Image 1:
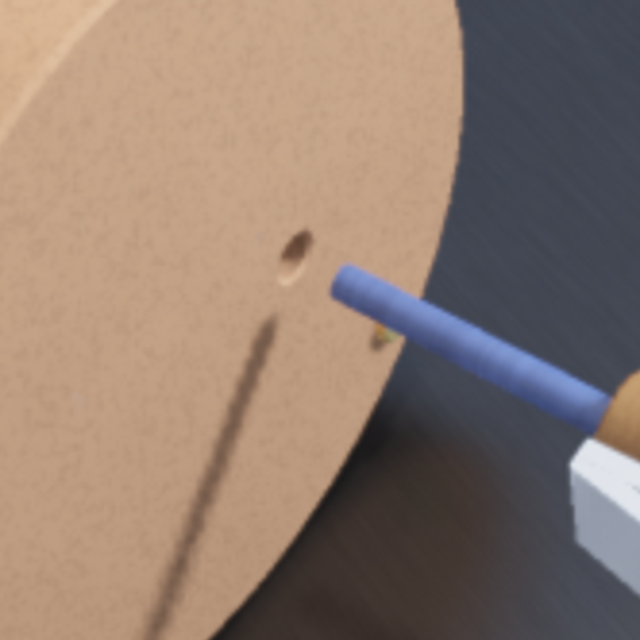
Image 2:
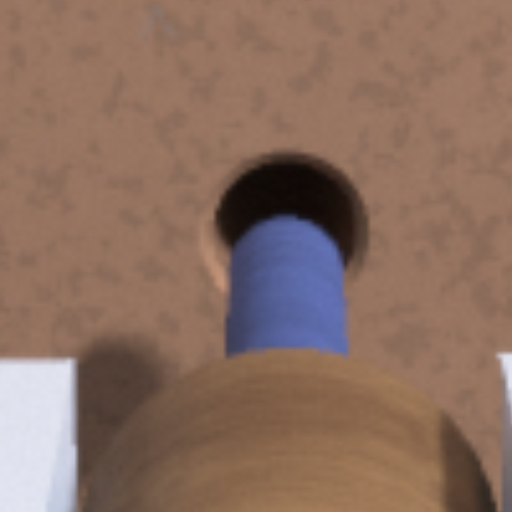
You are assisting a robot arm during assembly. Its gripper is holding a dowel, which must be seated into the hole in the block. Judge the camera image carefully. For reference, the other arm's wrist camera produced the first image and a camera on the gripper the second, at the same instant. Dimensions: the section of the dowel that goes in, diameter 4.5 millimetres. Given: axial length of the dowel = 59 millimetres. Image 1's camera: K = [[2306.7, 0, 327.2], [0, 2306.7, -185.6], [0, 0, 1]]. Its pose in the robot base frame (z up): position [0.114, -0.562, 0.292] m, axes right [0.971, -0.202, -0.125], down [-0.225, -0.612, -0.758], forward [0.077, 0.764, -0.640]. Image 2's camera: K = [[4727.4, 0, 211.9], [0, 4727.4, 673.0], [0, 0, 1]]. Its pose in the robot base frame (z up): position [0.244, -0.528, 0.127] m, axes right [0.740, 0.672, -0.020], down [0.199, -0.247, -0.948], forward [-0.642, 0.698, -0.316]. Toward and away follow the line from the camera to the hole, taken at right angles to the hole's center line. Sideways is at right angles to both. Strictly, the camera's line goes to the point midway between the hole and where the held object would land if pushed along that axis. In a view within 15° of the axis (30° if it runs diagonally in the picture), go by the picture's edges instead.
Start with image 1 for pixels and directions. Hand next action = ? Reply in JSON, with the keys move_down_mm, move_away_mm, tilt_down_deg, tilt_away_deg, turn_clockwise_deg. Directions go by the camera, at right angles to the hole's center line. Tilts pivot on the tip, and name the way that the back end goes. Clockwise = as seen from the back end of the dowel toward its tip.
{"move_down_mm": 0.0, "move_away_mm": 0.0, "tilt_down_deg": 0, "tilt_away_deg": 0, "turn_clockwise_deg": 0}
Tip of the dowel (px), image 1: [341, 281]
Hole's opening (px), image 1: [295, 257]
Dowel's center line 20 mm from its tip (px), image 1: [487, 357]
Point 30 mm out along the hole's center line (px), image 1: [512, 370]
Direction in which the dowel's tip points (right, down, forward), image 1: [-0.80, -0.31, 0.52]
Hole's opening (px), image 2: [284, 234]
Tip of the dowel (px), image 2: [285, 274]
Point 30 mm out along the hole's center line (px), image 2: [287, 433]
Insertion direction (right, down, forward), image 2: [0.01, -0.32, 0.95]
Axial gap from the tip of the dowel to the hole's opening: 6.8 mm
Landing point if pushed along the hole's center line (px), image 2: [284, 234]
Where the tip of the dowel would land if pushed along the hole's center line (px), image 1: [295, 257]
